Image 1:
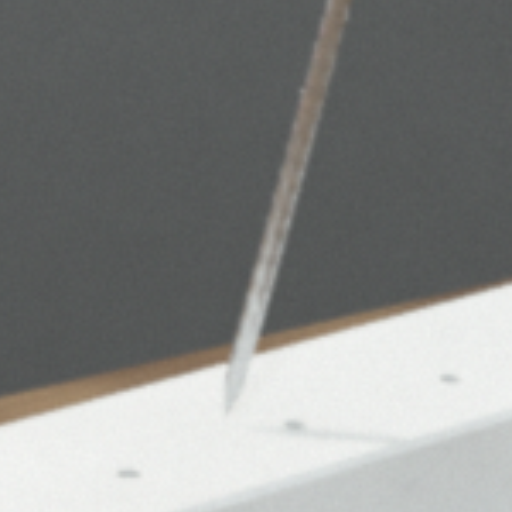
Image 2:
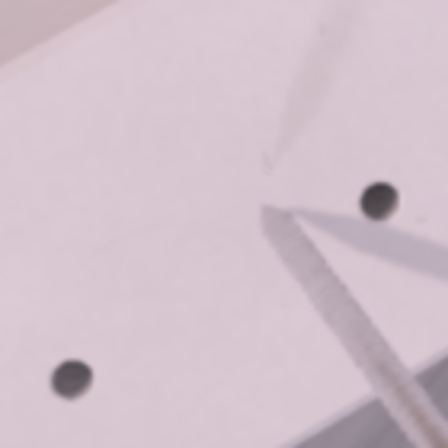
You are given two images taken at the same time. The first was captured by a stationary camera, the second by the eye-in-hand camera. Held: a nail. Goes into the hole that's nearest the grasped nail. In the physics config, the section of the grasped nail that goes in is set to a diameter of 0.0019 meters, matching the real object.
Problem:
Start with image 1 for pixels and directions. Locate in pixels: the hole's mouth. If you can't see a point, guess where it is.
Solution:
[296, 423]
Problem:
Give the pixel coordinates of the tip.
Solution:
[225, 414]
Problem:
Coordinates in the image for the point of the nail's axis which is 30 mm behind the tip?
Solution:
[307, 118]
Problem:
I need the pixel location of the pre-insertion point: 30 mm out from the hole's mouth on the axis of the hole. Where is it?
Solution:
[300, 106]
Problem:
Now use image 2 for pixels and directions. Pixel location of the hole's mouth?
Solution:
[380, 202]
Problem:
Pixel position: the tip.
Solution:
[262, 205]
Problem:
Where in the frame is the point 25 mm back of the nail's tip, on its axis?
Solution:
[405, 399]
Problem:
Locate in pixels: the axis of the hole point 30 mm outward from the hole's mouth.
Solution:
[445, 351]
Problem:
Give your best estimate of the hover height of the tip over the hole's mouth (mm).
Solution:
1.2 mm
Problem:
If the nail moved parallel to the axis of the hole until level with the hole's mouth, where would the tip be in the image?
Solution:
[261, 200]
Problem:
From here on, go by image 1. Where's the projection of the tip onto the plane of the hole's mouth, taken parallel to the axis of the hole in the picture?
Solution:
[225, 426]
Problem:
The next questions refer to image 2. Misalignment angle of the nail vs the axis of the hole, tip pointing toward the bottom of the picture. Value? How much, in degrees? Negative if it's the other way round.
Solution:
-9
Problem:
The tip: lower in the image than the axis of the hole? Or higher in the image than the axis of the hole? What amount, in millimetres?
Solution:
Higher, 0.5 mm
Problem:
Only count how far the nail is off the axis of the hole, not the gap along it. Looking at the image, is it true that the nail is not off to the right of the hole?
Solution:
Yes
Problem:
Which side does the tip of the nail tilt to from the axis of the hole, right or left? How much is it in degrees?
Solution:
Left, 12°
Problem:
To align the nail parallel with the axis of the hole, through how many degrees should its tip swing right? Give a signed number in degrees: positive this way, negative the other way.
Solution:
12
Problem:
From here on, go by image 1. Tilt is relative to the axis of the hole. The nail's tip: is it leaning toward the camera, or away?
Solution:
away
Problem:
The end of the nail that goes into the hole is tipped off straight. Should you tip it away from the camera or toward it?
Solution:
toward
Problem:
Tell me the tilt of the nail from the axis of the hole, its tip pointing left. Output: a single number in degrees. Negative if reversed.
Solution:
14
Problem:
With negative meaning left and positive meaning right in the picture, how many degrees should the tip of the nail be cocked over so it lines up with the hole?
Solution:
14°
